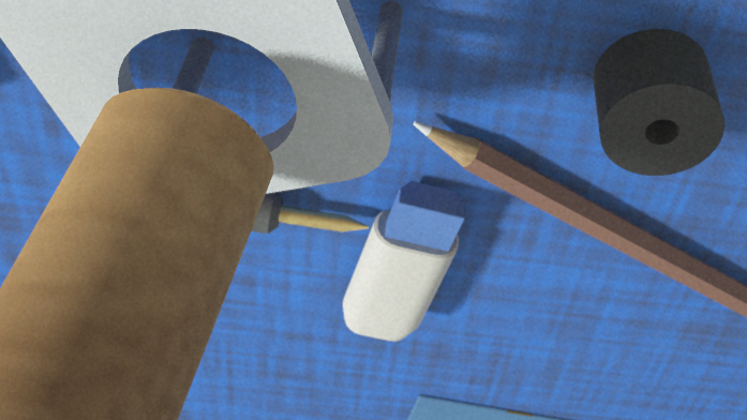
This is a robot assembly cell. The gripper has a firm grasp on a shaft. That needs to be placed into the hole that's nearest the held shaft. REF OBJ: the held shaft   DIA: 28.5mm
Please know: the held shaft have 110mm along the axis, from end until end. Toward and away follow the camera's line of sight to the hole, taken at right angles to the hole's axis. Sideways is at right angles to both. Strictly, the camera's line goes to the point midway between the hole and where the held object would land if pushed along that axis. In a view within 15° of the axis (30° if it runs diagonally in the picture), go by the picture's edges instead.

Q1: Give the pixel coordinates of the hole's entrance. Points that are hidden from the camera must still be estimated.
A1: (208, 99)

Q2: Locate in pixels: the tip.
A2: (192, 137)

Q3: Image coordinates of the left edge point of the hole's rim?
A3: (119, 69)

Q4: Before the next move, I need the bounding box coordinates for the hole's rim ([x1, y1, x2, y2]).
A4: [118, 29, 296, 162]

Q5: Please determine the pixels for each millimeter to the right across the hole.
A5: 6.1

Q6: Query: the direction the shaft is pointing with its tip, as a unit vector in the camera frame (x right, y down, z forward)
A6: [0.15, -0.76, 0.63]

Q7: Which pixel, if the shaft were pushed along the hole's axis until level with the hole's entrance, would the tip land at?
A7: (205, 103)

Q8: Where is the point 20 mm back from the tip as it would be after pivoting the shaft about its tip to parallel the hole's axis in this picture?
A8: (157, 229)

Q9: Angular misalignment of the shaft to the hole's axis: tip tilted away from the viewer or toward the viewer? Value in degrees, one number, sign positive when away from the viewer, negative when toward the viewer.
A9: -12

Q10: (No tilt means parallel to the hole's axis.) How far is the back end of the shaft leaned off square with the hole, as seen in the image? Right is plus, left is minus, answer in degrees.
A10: -4°

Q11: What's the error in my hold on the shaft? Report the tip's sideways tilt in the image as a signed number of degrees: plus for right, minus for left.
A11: 4°

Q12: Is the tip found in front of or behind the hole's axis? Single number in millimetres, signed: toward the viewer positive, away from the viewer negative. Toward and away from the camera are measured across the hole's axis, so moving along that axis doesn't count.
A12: -0.9

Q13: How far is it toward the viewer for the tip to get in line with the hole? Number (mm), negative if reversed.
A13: 0.9
